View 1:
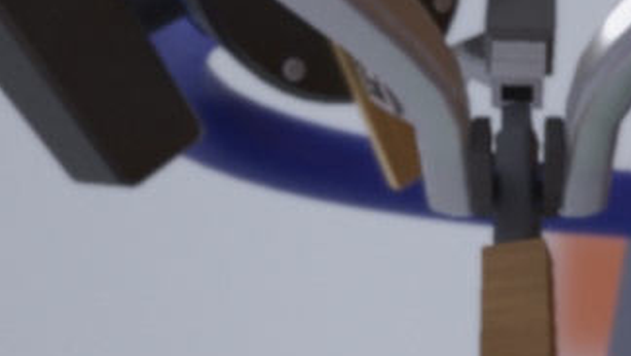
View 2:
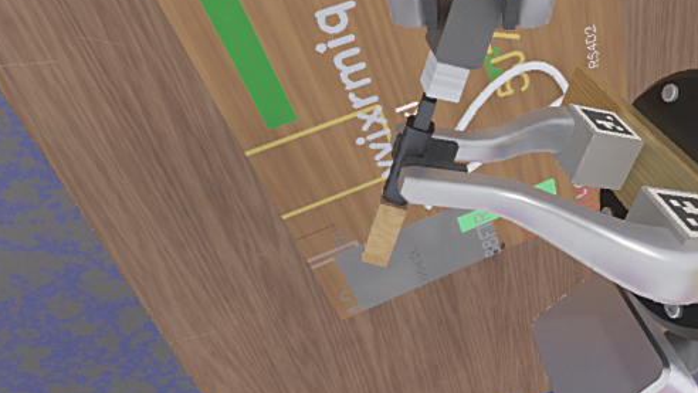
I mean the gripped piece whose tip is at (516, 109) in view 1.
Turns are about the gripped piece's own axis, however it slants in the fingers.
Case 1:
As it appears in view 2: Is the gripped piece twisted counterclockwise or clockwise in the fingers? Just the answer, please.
Clockwise
